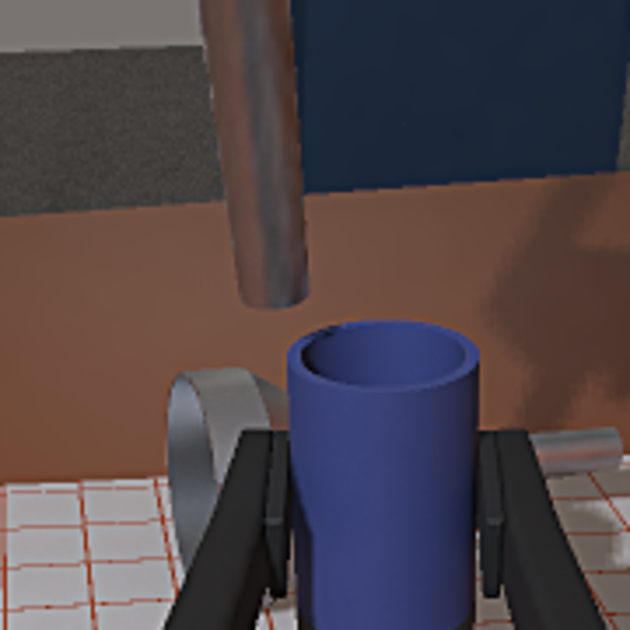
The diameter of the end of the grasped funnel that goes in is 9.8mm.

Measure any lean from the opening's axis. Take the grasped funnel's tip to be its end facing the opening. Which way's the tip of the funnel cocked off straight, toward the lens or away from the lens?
Away
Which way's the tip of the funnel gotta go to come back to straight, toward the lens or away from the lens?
Toward
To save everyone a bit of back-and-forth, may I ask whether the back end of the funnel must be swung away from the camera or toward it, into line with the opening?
Away
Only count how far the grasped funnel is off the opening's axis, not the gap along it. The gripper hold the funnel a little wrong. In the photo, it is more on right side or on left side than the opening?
Left side
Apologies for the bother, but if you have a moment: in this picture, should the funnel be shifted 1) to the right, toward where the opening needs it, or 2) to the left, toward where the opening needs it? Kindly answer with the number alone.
1
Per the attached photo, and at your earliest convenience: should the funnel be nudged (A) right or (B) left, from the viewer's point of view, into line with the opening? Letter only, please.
A
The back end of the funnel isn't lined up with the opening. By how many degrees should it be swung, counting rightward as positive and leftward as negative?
+3.1°
